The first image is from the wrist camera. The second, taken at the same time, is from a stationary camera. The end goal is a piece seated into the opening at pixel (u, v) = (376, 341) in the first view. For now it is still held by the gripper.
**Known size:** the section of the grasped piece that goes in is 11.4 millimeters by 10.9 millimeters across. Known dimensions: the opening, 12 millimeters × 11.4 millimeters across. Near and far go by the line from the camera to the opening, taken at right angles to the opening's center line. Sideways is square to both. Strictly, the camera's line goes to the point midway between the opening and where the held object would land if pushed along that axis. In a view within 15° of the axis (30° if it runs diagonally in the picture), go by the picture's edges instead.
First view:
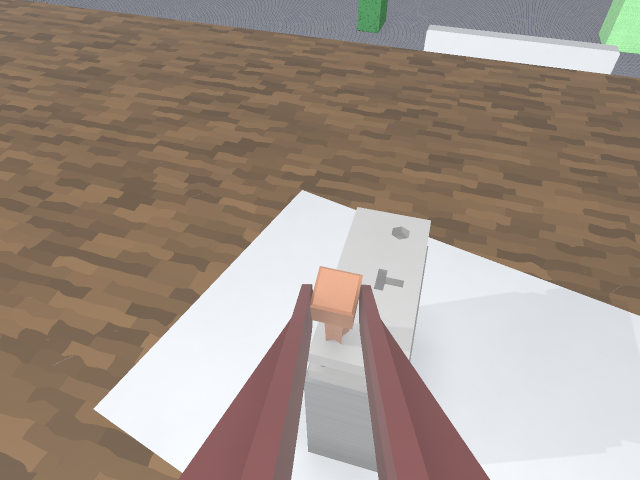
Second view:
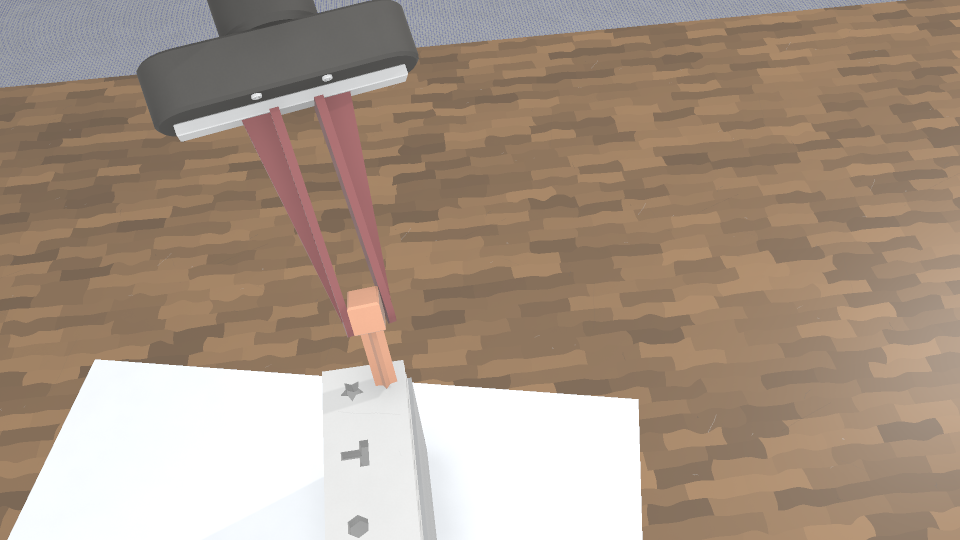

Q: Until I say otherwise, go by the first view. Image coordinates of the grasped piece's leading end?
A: (336, 332)
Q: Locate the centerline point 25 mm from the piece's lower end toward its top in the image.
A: (336, 315)
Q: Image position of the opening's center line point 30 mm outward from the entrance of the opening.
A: (383, 300)
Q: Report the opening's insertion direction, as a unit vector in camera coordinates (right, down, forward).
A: [0.00, 0.70, 0.72]
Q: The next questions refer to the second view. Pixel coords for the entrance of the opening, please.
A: (351, 390)
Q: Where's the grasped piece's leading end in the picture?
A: (386, 381)
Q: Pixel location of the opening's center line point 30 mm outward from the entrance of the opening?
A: (341, 360)
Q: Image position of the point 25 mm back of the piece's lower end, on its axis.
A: (375, 344)
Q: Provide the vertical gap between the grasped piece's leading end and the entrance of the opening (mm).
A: 2
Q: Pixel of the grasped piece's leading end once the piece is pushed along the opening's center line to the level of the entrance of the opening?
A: (386, 382)
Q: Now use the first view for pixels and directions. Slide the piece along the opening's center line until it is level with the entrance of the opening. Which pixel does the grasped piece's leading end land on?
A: (335, 334)
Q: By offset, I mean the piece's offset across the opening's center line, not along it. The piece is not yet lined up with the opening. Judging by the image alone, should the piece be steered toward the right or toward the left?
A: Toward the right
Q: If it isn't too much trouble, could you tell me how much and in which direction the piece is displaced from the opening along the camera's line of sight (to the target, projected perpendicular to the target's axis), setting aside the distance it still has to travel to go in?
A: 1 mm away from the camera
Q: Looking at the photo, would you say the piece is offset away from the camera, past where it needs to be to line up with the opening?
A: Yes
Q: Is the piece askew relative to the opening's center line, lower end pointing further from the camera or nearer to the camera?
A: Further
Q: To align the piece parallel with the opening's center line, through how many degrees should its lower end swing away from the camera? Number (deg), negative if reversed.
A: -18
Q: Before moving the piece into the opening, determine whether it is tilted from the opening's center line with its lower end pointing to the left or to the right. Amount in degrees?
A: 1° left
